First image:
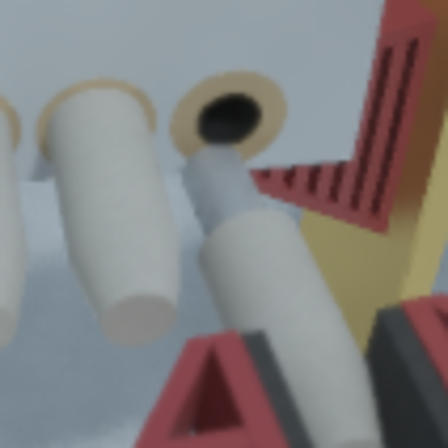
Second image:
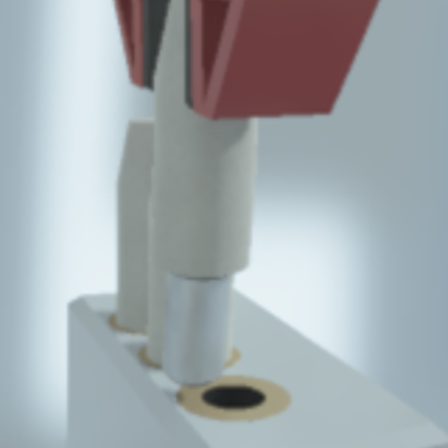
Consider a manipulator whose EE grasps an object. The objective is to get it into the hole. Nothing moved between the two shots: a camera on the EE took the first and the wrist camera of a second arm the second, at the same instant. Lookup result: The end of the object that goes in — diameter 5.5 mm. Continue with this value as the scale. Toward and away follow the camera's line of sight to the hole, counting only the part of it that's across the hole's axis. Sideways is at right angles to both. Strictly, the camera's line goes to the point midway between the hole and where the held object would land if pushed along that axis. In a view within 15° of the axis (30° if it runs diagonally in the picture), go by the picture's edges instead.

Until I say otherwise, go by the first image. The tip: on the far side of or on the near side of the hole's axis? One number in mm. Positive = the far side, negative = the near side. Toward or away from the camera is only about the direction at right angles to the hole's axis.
+2.5
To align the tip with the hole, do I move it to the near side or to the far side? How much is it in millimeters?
2.5 mm to the near side
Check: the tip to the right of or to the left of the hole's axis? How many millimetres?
2.8 mm left
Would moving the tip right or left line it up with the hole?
right
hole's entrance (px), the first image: [228, 119]
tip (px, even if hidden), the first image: [208, 164]
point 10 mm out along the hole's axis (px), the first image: [256, 196]
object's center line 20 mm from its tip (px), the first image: [284, 329]
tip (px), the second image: [192, 377]
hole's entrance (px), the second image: [233, 397]
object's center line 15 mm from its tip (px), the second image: [202, 214]
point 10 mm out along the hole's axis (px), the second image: [238, 289]
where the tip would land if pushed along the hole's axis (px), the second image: [191, 395]
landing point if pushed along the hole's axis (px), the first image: [204, 152]
